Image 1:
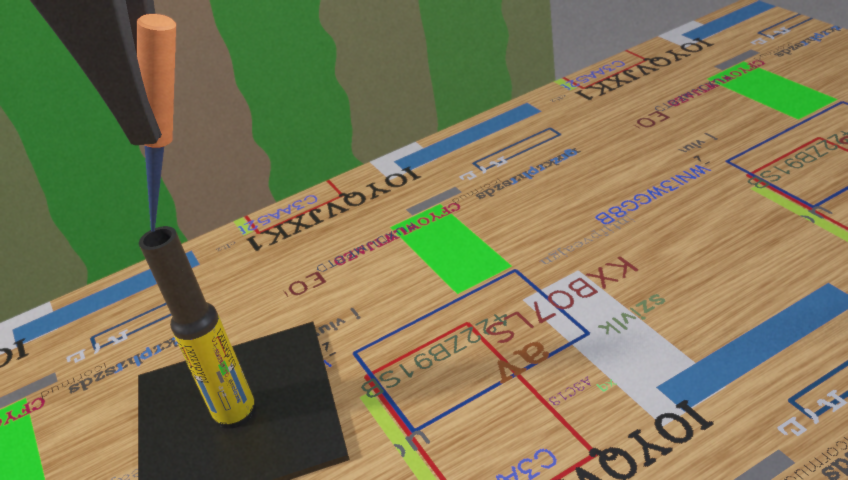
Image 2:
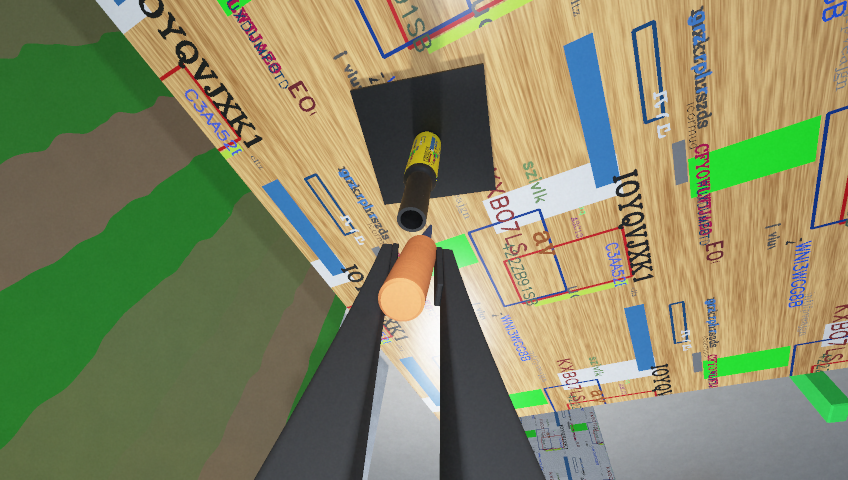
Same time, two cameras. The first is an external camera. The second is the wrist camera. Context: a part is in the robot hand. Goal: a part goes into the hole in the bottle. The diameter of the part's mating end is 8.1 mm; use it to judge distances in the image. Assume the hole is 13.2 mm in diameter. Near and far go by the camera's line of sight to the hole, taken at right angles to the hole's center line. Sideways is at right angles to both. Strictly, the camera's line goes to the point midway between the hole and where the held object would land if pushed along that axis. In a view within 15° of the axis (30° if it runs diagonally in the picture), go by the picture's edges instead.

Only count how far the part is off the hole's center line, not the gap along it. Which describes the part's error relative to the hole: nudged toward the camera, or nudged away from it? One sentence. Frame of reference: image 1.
It's nudged toward the camera.
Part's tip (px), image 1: (152, 230)
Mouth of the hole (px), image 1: (157, 237)
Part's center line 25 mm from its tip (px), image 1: (153, 182)
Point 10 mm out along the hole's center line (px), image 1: (149, 220)
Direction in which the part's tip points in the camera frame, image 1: [-0.20, 0.81, 0.56]
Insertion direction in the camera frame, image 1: [0.16, 0.78, 0.60]
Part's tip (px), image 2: (430, 226)
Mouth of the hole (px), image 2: (411, 219)
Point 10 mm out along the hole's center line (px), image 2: (409, 229)
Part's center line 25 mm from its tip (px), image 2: (426, 237)
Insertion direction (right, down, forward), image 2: [0.09, -0.59, 0.81]
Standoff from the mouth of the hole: 12.3 mm
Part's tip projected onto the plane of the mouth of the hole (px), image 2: (432, 214)
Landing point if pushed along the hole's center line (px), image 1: (162, 252)

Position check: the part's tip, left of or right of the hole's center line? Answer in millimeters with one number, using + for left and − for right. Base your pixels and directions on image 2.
-11.3
